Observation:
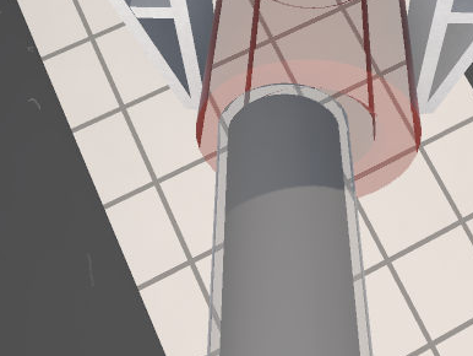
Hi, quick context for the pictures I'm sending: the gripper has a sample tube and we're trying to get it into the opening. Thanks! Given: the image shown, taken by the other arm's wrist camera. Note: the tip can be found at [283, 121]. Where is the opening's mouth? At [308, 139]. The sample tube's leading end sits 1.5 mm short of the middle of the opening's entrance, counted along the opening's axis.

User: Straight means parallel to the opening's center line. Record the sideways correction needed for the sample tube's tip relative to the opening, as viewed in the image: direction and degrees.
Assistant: Right, 3°

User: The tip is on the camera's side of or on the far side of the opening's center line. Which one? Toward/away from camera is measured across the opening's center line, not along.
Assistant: Camera's side
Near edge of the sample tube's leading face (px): [283, 83]
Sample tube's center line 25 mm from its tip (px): [288, 306]
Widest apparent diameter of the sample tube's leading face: 116 px
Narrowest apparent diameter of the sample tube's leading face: 72 px
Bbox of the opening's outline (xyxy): [240, 93, 376, 180]
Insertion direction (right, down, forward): [0.02, -0.70, 0.71]
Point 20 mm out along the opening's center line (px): [305, 272]
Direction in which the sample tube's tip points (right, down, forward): [-0.04, -0.73, 0.68]
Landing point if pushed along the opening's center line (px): [283, 112]
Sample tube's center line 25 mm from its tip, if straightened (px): [274, 301]
